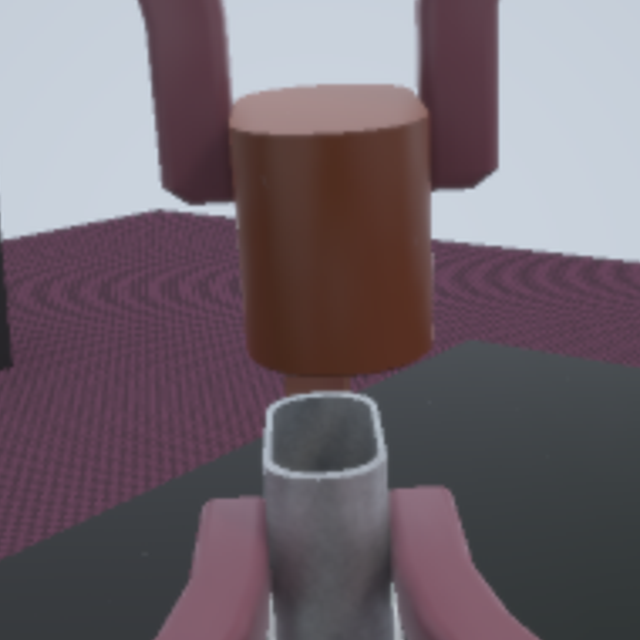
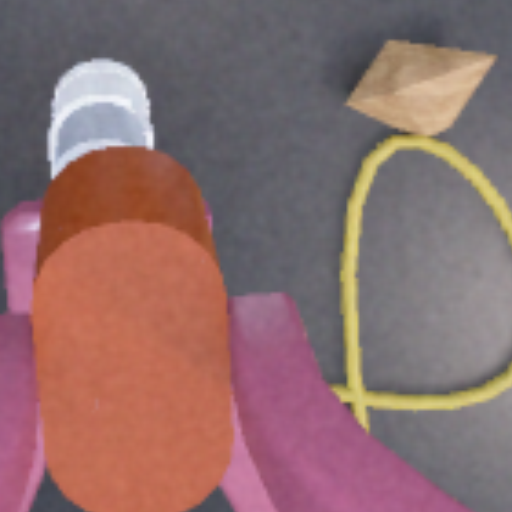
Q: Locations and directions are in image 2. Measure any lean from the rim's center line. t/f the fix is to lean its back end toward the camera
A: true
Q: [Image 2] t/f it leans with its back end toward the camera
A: false
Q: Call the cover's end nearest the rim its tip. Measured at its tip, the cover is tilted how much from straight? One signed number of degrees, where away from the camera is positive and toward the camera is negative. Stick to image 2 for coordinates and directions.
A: -4°
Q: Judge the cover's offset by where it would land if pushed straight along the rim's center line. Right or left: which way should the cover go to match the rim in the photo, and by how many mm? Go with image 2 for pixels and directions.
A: Left, 2.2 mm
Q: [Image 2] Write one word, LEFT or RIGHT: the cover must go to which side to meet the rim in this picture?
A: LEFT
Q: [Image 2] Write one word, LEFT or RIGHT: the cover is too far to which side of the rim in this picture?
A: RIGHT
